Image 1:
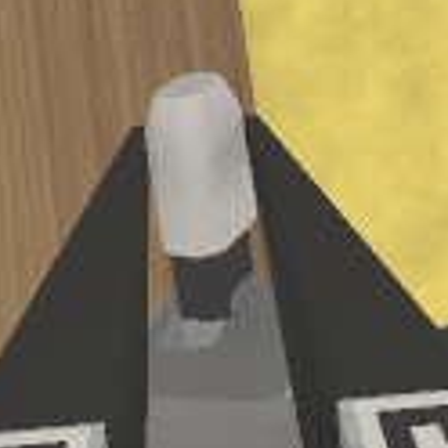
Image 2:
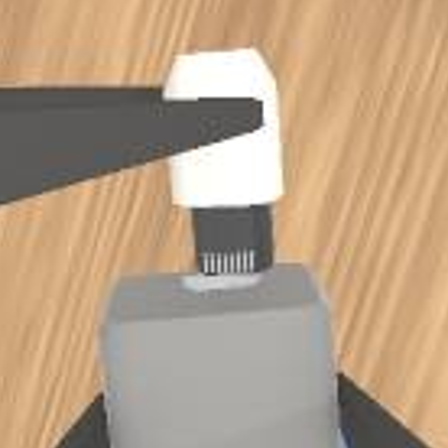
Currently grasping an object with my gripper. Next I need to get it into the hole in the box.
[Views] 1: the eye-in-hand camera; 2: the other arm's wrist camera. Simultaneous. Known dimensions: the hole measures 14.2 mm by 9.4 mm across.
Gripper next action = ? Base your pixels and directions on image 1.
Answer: Swing the object's rear end 2° right, pivoting on its tip. Turn it 13° counterclockwise, as seen from its rear end. Move the object 4.9 mm left and 0.7 mm to the near side. Then push it straight in.
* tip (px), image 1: (222, 301)
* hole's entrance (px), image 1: (195, 326)
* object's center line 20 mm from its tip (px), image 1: (204, 188)
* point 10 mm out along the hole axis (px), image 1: (188, 270)
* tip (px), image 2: (234, 268)
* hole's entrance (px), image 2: (222, 280)
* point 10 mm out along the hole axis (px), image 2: (217, 227)
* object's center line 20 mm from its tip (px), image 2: (225, 156)
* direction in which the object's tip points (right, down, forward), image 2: [0.09, 0.97, 0.21]
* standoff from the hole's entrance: 3.4 mm
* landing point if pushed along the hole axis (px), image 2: (235, 286)
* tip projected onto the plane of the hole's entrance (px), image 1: (224, 320)

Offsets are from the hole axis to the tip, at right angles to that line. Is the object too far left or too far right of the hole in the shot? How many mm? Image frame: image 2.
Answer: Right, 2.3 mm

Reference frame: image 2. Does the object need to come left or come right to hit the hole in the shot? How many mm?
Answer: Left, 2.3 mm
